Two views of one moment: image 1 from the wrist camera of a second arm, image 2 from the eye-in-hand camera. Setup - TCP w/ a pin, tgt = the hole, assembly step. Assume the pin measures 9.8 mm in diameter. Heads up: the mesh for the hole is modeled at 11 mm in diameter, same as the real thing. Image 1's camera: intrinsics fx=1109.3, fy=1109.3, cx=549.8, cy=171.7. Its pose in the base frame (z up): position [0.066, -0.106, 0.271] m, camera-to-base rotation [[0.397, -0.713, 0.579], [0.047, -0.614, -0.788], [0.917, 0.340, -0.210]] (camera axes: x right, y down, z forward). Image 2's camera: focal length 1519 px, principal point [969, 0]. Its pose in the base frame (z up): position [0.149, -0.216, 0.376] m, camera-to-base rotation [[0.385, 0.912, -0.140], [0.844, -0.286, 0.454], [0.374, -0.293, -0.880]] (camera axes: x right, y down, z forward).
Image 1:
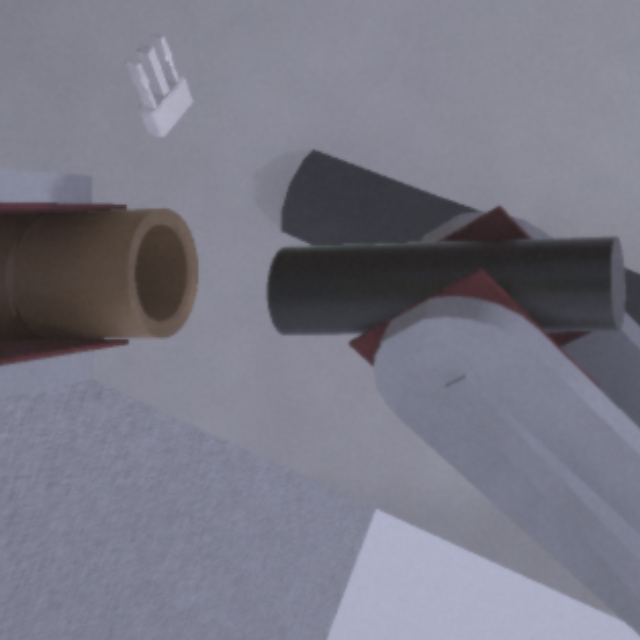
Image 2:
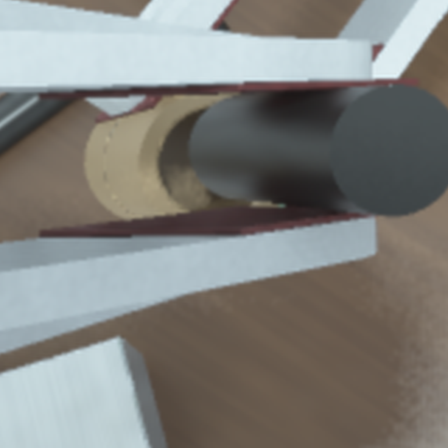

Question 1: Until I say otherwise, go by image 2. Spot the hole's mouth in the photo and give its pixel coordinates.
[219, 160]

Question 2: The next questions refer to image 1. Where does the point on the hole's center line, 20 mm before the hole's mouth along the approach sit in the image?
[329, 268]

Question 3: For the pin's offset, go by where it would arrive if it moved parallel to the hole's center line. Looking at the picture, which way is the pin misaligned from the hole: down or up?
Down

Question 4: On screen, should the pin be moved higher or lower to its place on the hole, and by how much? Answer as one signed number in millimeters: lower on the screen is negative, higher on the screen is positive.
+2 mm

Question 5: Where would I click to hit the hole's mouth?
[164, 272]

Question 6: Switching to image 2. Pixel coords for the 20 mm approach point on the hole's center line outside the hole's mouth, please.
[283, 163]

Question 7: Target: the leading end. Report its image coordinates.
[246, 146]

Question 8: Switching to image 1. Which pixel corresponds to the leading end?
[287, 290]

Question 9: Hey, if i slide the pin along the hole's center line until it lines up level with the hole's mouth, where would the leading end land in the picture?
[164, 293]

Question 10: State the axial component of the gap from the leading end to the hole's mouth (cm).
1.5

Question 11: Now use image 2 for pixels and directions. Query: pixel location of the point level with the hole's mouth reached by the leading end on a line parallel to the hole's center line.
[200, 145]
